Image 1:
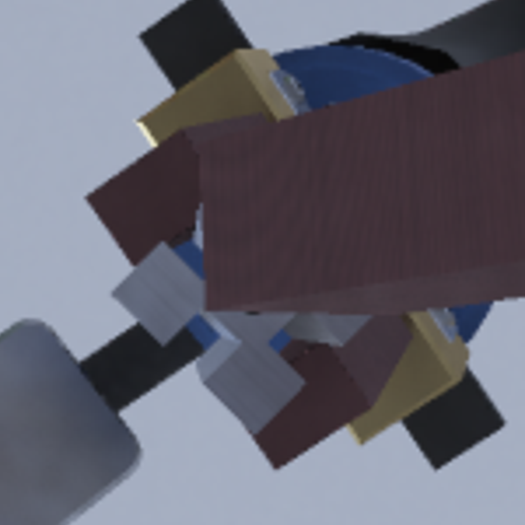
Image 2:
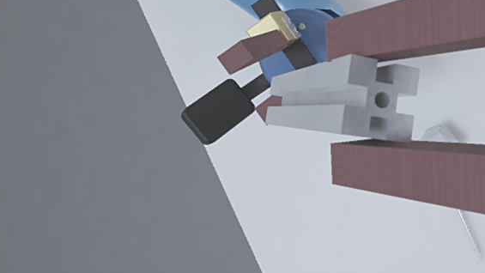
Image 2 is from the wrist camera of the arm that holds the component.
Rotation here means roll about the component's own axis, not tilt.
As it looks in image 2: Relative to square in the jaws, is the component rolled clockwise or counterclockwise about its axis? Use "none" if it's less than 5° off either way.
Clockwise
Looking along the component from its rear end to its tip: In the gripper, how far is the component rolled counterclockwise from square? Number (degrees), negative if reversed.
-11
